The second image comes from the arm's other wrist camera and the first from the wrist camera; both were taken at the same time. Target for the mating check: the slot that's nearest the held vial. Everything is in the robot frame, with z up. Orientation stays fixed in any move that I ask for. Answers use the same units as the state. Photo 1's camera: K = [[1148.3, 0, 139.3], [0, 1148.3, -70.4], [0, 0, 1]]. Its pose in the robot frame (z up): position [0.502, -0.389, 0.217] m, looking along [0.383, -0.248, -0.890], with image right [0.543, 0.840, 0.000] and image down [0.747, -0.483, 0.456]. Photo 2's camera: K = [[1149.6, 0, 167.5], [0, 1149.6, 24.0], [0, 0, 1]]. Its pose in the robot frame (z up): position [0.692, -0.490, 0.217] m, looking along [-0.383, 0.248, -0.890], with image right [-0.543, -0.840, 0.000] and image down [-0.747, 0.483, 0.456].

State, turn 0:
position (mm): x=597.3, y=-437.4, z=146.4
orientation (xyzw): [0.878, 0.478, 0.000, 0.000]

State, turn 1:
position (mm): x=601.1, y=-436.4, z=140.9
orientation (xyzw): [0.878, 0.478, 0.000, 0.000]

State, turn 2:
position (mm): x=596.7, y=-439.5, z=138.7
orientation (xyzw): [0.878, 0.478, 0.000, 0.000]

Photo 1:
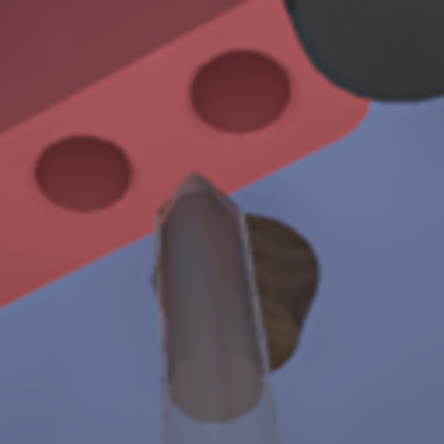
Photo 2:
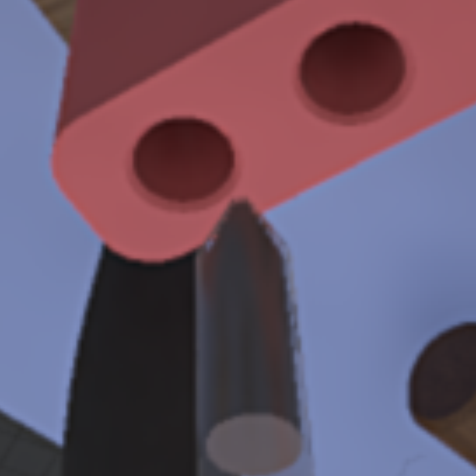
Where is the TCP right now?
x=596.7, y=-439.5, z=138.7
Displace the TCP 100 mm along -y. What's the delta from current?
x=0.0, y=-100.0, z=0.0
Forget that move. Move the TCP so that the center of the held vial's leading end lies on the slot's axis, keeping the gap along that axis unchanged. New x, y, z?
x=597.9, y=-430.5, z=138.7
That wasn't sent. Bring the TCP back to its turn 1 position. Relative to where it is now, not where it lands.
x=4.4, y=3.1, z=2.2
